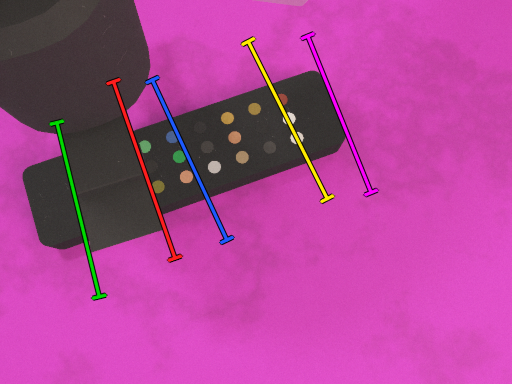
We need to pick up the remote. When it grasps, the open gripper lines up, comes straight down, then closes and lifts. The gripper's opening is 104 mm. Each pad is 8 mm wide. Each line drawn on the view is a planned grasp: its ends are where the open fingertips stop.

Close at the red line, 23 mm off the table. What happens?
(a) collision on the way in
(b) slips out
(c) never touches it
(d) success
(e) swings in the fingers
c
